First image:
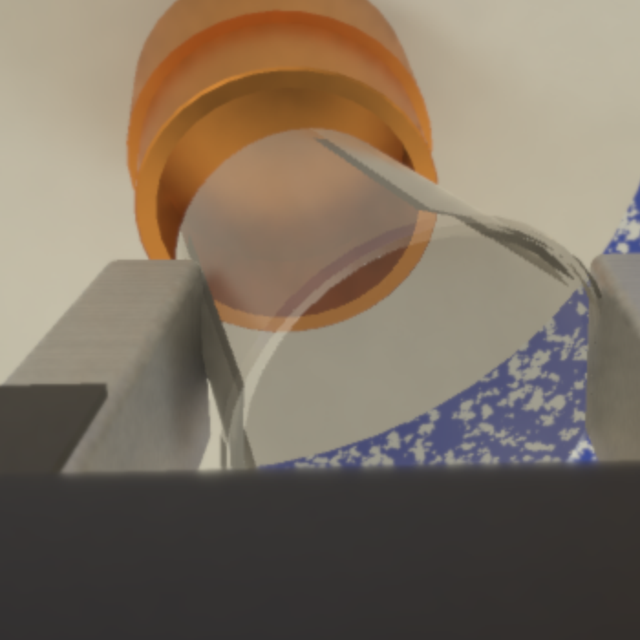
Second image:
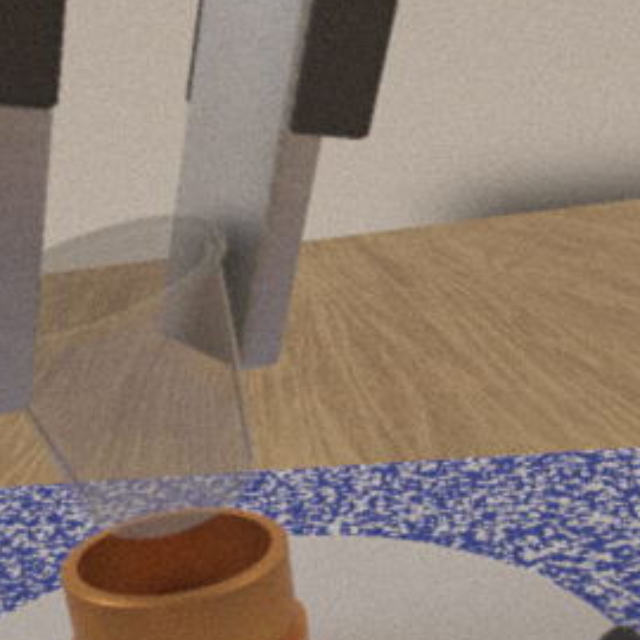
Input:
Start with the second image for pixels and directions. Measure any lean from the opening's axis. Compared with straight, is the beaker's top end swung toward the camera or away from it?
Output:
The top end is swung toward the camera.
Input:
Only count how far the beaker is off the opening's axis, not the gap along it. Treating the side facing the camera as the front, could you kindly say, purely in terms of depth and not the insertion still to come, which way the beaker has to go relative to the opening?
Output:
Toward the back
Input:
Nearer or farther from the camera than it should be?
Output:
nearer
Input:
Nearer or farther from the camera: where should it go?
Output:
farther
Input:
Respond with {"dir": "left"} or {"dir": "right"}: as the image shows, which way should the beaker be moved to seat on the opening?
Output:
{"dir": "left"}
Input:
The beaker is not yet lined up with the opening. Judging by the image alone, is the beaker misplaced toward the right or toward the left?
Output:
Toward the right
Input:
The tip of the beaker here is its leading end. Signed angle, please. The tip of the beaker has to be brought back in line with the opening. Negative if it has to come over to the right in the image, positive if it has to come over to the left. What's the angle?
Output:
11.3°
